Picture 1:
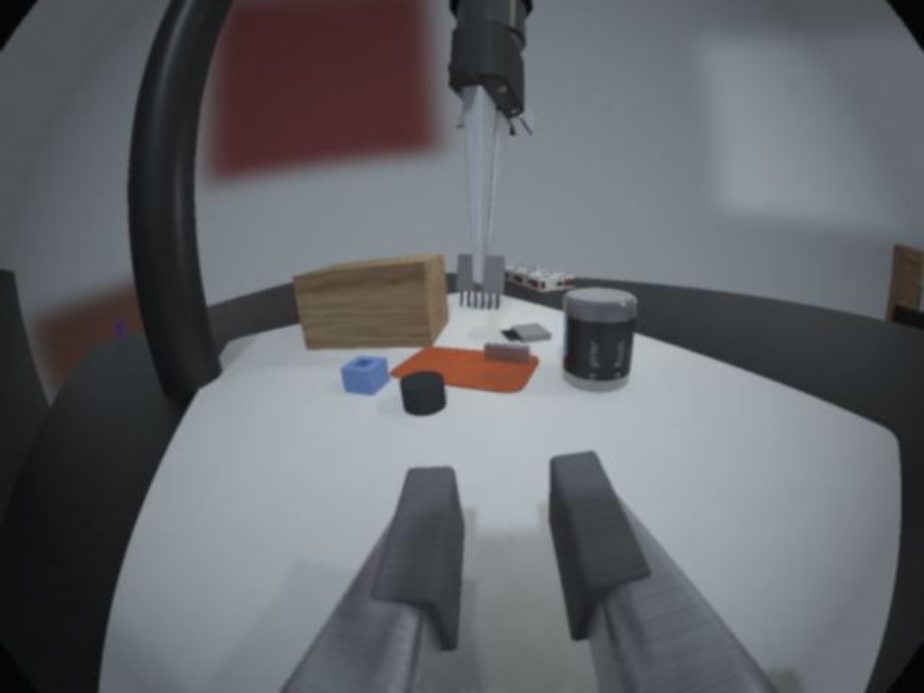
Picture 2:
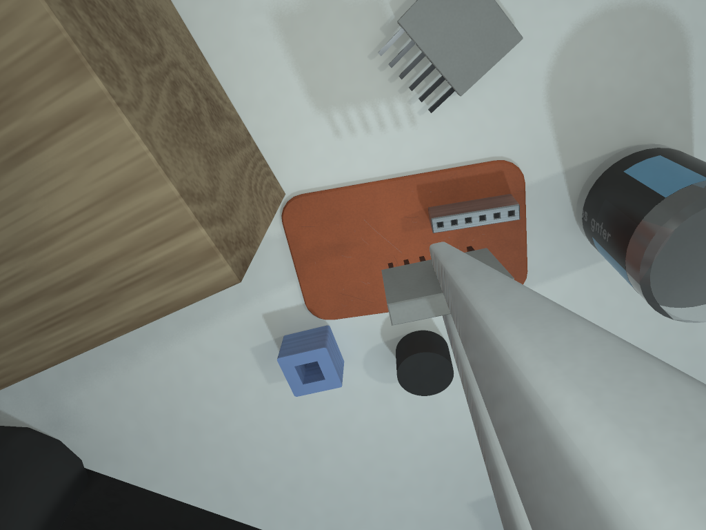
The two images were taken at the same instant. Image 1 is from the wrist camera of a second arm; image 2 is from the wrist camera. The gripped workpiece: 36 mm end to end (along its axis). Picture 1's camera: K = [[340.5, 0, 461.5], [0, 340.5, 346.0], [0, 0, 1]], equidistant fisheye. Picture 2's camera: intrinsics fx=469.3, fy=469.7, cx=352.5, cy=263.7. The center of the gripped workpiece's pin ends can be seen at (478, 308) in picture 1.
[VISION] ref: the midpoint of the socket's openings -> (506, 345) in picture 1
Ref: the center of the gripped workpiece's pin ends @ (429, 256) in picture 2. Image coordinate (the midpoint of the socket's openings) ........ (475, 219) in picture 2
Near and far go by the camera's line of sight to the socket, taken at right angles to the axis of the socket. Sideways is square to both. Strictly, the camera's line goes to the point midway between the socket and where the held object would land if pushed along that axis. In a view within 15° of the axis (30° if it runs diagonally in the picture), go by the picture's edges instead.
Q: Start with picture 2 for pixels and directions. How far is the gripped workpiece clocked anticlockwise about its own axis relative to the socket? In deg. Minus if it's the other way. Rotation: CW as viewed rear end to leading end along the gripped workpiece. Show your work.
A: Across its leading end, its midline runs from (388, 265) to (471, 248)
Matched to the socket, that would run from (388, 264) to (471, 249)
So it's rolled about 2° anticlockwise
Answer: +2
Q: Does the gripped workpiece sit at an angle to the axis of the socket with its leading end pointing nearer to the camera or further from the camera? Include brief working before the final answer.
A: If it were straight, the gripped workpiece would be seen about 28° from end-on
It's seen about 21° from end-on
Its rear end leans 28 - 21 = 7° nearer to the camera, so its leading end points further from the camera
Answer: Further
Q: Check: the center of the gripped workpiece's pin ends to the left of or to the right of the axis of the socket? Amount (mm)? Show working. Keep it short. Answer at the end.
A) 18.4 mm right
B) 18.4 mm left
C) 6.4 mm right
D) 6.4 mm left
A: Leading end at (429, 256), socket at (475, 219)
Gap along the axis ≈ 24.9 mm
Pushed straight in, it lands at (422, 226)
Its miss has a component of 52.0 px to the left
Scale that way ≈ 2.82 px/mm
Offset = 52.0 / 2.82 = 18.4 mm
Answer: B
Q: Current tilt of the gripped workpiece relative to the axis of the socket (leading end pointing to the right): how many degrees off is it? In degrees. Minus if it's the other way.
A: -5
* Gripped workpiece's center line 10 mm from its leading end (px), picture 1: (479, 293)
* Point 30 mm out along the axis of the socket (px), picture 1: (505, 301)
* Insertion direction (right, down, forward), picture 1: [0.08, 0.94, 0.34]
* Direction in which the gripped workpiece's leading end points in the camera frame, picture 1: [-0.04, 0.97, 0.25]
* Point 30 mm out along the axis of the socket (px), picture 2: (494, 256)
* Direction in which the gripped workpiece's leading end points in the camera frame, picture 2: [0.00, -0.33, 0.94]
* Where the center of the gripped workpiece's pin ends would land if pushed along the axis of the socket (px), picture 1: (481, 342)
